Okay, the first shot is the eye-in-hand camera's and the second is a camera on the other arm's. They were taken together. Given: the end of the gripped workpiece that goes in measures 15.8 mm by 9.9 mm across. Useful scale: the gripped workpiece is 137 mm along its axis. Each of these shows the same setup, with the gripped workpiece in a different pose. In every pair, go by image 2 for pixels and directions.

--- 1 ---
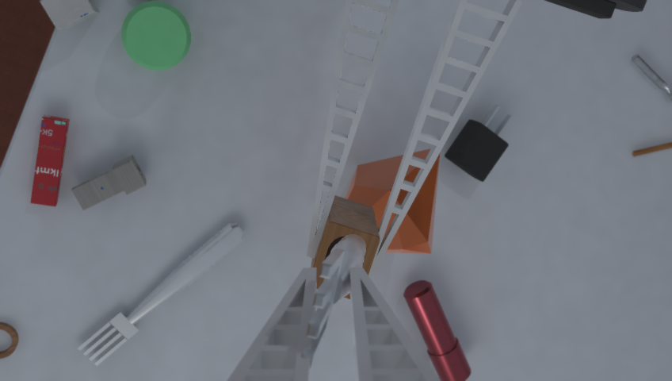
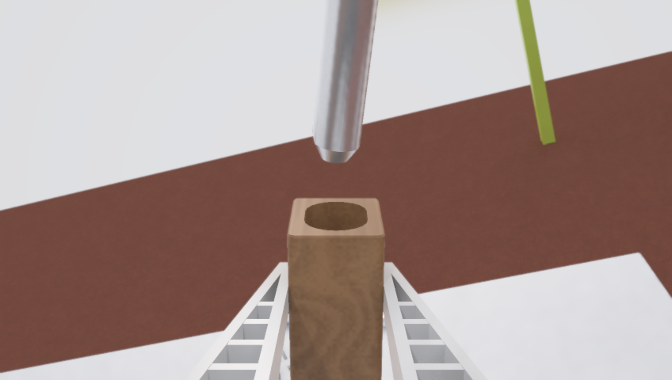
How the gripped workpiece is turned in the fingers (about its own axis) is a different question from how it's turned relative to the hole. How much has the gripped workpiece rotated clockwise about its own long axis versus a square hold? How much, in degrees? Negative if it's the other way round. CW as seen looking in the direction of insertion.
+12
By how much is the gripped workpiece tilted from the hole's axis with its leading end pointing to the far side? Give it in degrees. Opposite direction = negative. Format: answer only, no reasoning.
+9
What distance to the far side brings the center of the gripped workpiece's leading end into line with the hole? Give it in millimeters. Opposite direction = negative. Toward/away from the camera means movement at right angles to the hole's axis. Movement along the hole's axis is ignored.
+8

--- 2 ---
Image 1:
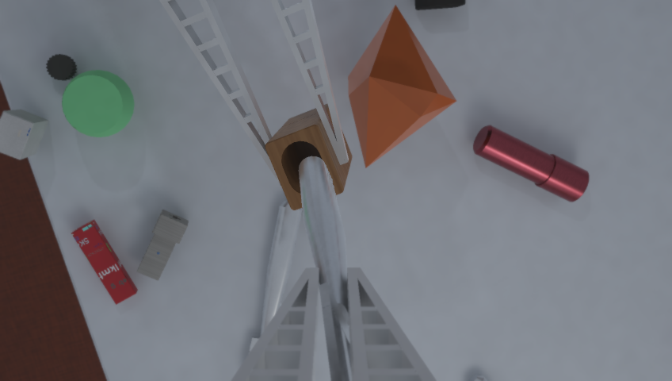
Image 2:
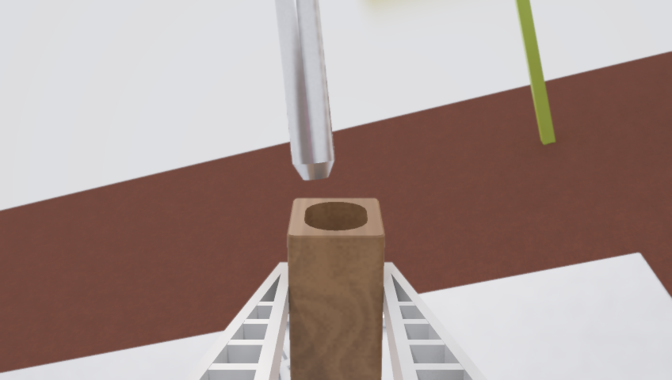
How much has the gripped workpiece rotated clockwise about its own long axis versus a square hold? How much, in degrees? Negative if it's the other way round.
-23
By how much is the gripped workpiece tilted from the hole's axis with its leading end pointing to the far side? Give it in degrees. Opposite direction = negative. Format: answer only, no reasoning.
-10
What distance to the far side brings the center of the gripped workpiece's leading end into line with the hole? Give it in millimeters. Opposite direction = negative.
-2

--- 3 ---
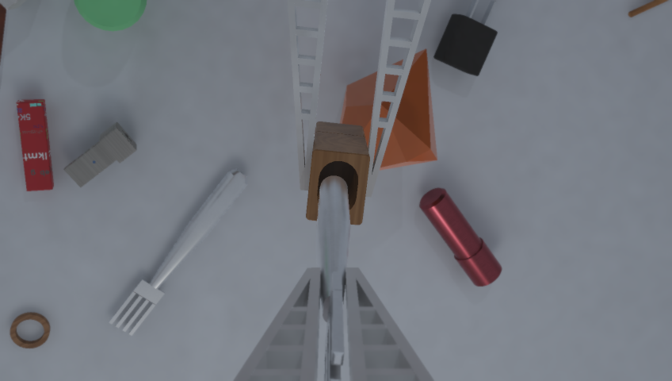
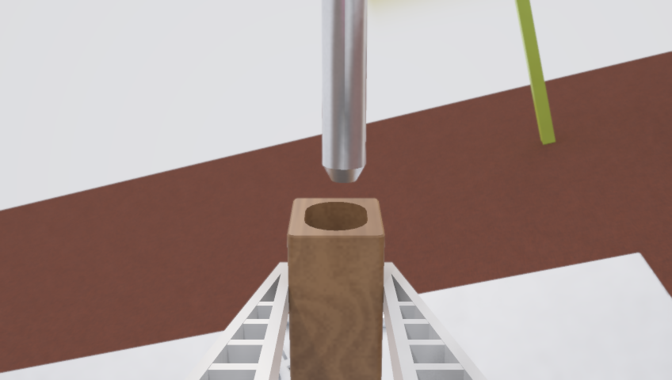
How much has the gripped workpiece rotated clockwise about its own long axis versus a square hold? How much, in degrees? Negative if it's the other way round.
+6
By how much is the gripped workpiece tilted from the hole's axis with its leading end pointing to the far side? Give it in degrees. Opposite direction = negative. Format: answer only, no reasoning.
0
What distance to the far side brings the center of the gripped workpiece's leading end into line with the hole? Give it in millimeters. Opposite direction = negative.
0

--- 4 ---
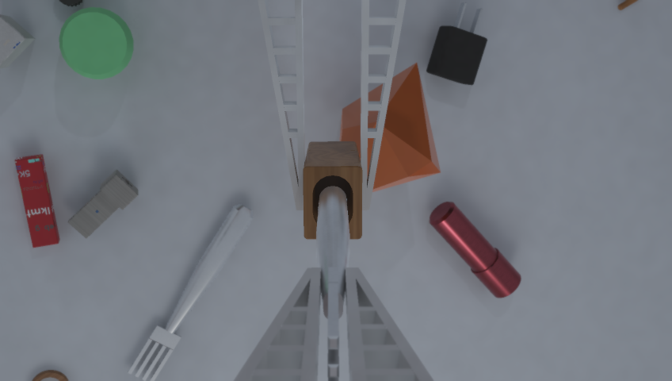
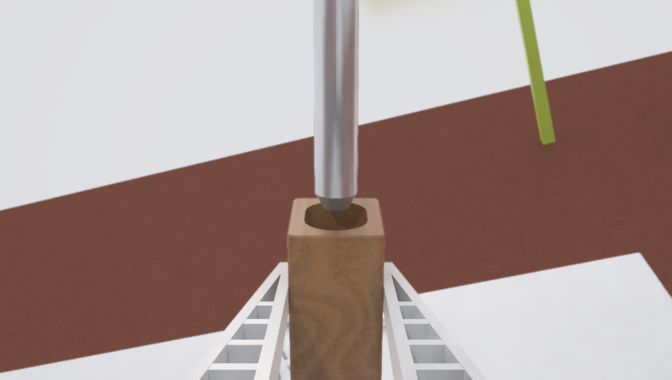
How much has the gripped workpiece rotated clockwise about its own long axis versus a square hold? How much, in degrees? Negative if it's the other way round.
0
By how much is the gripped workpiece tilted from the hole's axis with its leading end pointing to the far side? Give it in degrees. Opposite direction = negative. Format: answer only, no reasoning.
0
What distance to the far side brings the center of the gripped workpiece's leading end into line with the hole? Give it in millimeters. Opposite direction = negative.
0

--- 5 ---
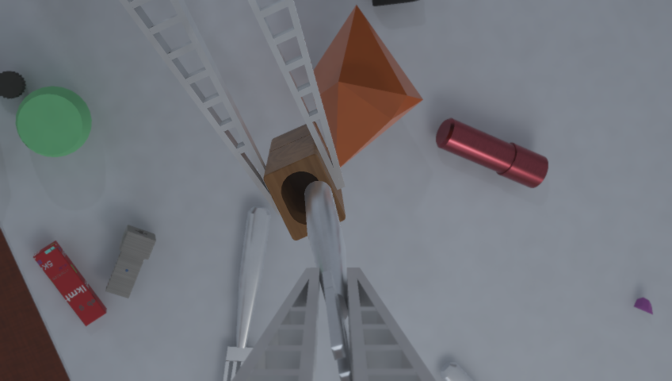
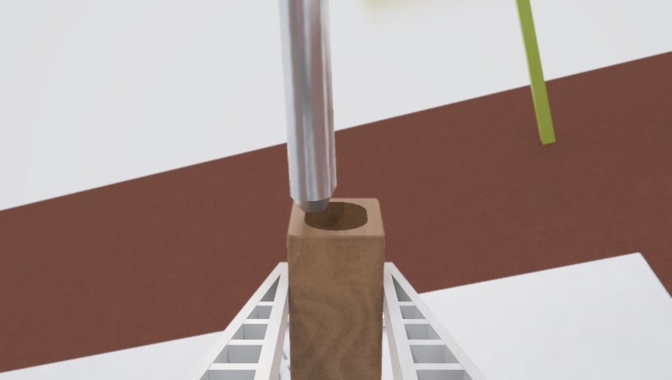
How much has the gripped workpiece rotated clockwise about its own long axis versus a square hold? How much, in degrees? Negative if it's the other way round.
-15
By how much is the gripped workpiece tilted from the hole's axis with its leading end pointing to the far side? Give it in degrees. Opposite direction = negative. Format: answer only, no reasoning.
+2
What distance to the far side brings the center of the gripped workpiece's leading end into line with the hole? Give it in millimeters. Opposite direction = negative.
-2
